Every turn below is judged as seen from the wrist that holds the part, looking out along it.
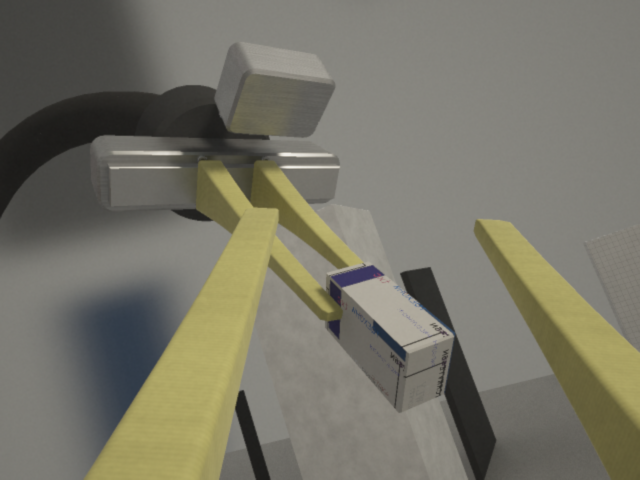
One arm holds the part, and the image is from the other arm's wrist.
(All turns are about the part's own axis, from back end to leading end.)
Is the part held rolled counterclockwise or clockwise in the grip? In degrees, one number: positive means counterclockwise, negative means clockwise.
-9

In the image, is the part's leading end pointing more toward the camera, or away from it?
toward

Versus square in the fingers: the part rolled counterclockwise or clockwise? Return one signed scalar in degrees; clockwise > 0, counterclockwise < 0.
9
